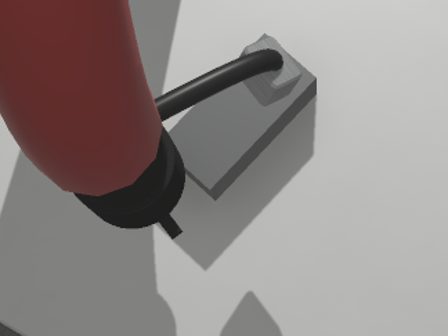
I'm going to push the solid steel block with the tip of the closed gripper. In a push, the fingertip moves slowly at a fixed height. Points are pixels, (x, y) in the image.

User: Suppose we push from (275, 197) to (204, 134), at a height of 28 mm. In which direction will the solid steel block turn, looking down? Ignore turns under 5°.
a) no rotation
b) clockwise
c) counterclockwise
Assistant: b
